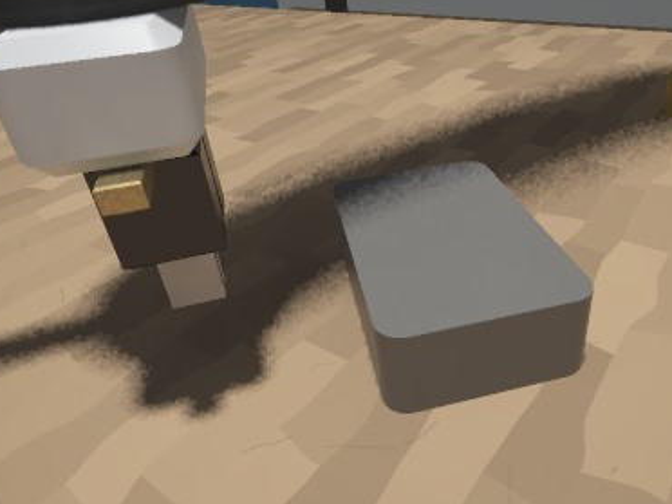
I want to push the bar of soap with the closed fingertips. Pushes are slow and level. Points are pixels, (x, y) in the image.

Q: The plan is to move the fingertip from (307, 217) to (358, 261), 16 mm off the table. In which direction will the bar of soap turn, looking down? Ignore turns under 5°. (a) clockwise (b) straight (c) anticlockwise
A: b
